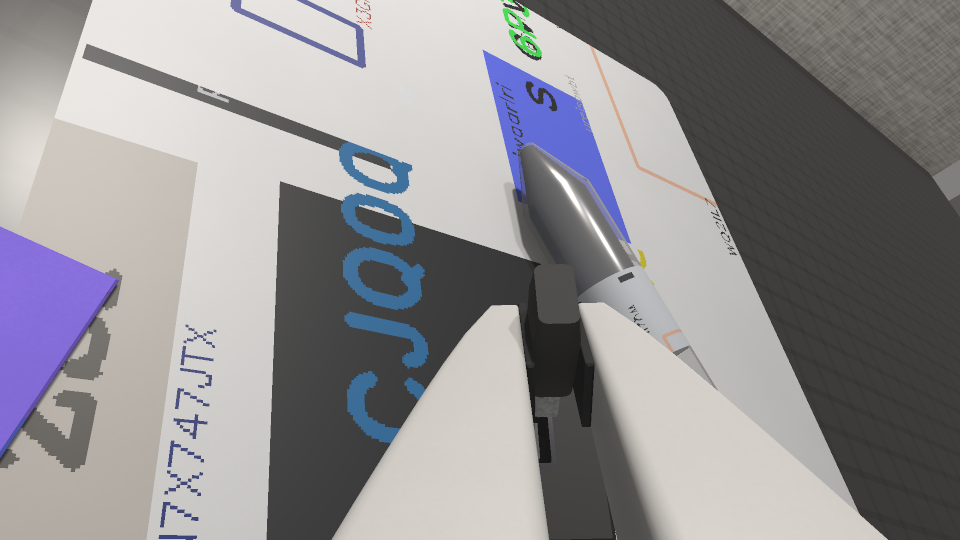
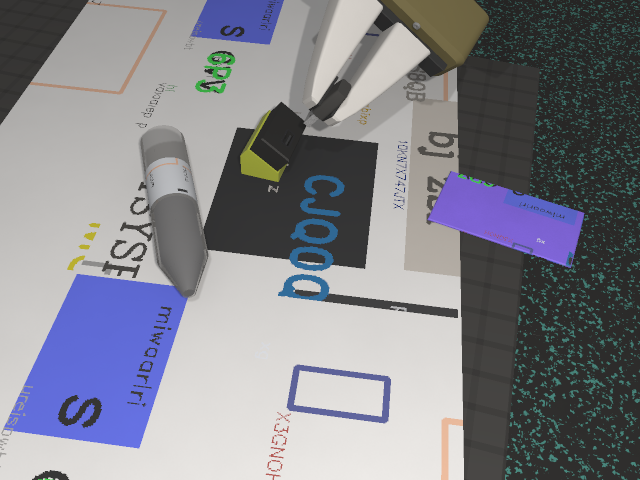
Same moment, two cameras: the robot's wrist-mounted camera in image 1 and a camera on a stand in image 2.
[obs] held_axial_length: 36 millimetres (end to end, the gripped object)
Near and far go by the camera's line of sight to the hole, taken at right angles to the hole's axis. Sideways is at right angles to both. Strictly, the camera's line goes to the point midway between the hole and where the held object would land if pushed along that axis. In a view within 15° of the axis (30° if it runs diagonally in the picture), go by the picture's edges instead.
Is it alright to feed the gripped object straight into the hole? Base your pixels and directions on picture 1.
Yes. It's lined up and straight, so guide it straight in.
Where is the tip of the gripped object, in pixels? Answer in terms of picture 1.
[544, 392]
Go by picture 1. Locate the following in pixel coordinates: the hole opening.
[539, 439]
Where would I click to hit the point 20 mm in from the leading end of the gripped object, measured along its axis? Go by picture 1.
[550, 343]
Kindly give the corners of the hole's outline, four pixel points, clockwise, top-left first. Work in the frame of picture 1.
[528, 416], [547, 416], [551, 462], [531, 463]
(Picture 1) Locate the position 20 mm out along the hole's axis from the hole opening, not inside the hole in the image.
[544, 400]
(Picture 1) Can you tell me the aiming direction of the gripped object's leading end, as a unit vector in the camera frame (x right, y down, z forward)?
[0.02, 0.64, 0.77]
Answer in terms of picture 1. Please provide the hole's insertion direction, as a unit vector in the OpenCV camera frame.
[0.02, 0.64, 0.77]
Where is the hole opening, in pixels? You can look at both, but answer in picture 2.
[288, 138]
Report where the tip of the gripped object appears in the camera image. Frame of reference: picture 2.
[308, 119]
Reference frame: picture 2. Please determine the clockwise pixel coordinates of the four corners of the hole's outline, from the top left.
[288, 130], [293, 134], [287, 146], [282, 141]
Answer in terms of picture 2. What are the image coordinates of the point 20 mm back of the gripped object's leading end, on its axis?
[328, 102]
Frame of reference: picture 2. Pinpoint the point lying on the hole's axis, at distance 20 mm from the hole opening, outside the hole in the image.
[305, 122]
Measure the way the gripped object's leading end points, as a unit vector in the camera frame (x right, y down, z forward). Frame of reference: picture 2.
[-0.60, 0.41, 0.69]
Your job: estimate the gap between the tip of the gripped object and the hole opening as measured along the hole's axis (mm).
23.1
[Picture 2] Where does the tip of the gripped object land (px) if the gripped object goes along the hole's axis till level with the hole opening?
[287, 138]
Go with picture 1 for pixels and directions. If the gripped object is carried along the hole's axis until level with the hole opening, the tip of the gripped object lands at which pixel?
[539, 438]
